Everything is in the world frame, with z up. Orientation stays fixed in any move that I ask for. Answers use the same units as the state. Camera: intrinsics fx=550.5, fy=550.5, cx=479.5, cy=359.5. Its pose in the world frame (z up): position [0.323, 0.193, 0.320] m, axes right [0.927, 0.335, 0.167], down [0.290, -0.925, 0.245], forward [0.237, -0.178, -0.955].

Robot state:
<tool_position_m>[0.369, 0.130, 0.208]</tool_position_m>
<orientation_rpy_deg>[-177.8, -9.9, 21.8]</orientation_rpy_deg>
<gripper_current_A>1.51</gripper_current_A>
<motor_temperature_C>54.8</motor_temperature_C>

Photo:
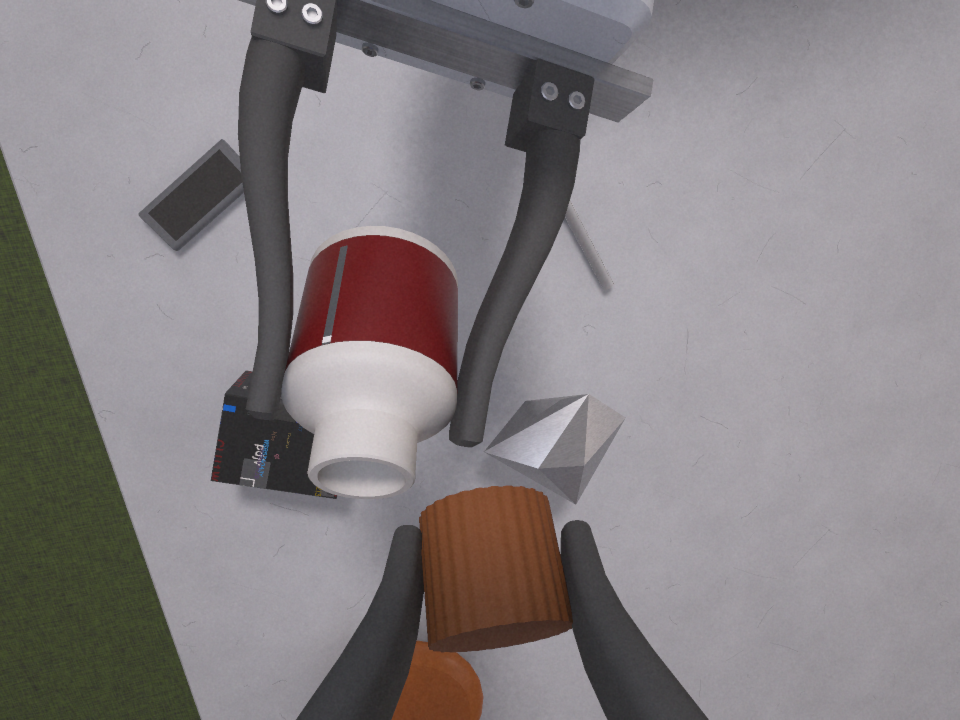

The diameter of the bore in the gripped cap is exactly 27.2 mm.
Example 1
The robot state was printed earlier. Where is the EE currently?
[0.369, 0.130, 0.208]
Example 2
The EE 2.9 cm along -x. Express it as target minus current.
[-0.029, 0.000, 0.000]
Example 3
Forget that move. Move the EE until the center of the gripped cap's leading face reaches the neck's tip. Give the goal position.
[0.340, 0.125, 0.196]
